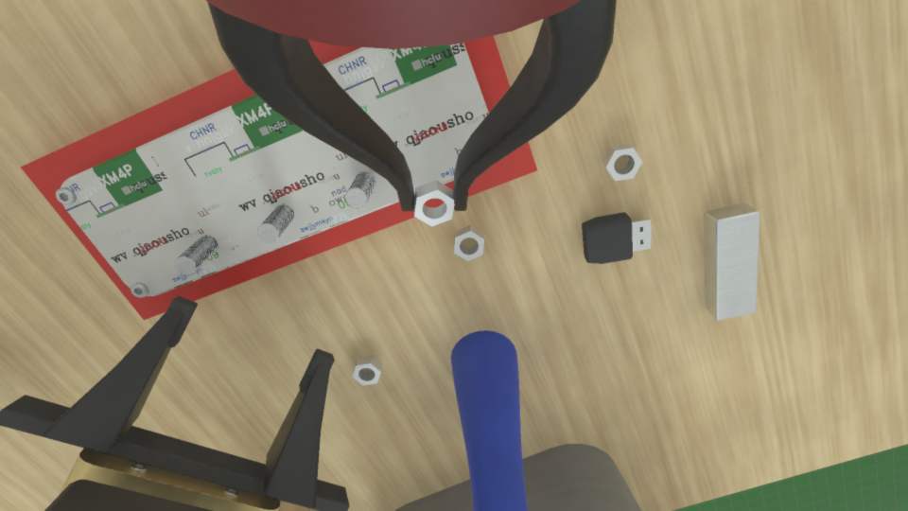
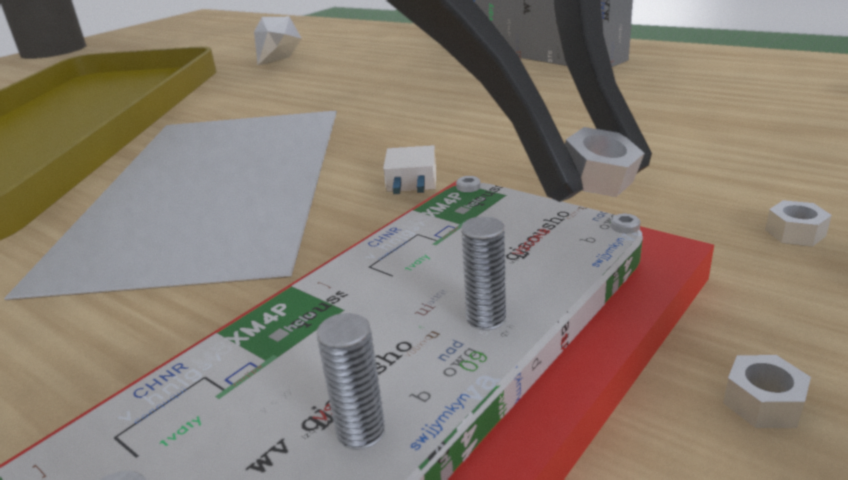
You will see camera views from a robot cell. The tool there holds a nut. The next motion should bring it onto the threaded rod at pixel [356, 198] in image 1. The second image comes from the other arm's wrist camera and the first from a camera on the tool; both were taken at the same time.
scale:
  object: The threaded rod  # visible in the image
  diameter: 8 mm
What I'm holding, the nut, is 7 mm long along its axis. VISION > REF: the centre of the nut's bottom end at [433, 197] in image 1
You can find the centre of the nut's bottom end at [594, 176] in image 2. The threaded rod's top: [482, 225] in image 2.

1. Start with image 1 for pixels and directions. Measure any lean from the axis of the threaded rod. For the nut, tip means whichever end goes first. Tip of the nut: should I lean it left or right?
Right.

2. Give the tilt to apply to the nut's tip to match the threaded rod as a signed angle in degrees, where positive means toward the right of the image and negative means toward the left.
+9°

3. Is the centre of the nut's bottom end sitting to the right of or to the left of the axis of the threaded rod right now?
Right

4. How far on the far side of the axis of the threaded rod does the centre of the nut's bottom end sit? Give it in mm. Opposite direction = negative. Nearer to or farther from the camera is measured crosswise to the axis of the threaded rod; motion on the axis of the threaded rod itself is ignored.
-9.2

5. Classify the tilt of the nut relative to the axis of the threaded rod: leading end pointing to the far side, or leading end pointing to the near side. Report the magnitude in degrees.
11° to the near side
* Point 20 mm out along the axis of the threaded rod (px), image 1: [345, 219]
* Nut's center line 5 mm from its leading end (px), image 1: [434, 205]
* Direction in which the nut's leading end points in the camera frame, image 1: [-0.10, -0.63, 0.77]
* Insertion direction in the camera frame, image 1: [-0.01, -0.44, 0.90]
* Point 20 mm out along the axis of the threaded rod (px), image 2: [478, 118]
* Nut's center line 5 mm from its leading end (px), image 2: [602, 154]
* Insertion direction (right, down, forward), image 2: [0.08, 0.87, 0.49]
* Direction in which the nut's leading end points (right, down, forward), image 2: [-0.11, 0.78, 0.62]
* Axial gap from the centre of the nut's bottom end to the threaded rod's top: 1.7 mm
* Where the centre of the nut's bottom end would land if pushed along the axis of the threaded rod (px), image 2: [594, 184]
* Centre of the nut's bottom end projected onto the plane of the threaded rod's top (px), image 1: [433, 196]
